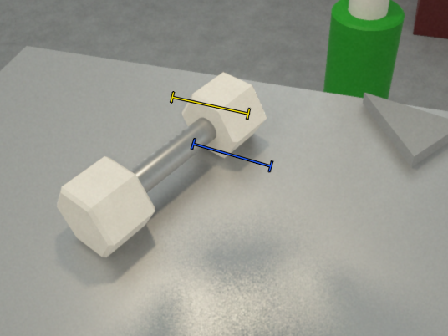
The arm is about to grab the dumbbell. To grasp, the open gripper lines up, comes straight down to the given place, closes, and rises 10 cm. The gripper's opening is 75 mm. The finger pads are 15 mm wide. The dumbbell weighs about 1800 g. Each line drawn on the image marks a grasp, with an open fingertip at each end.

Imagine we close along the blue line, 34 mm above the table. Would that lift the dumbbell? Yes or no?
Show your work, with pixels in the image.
Open fingertips: [193, 143] and [270, 166]
Way in: a finger hits the dumbbell at [190, 130].
Answer: No
